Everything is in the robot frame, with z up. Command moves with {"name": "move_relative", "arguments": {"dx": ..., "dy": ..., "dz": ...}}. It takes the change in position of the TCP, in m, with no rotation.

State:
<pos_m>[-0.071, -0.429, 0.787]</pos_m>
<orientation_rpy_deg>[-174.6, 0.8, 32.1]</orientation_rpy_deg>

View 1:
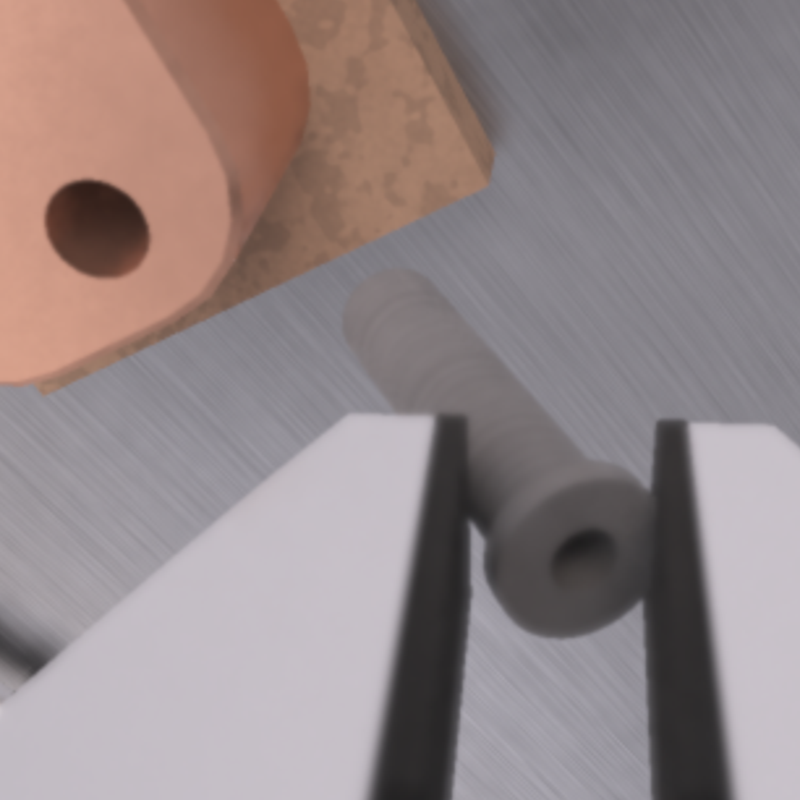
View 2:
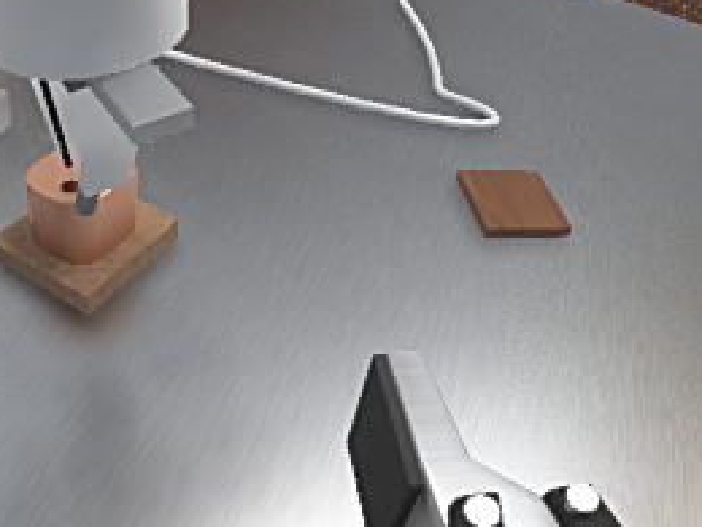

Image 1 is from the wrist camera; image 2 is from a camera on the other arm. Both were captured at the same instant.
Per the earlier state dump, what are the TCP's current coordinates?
[-0.071, -0.429, 0.787]
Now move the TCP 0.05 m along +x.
{"name": "move_relative", "arguments": {"dx": 0.050, "dy": 0.000, "dz": 0.000}}
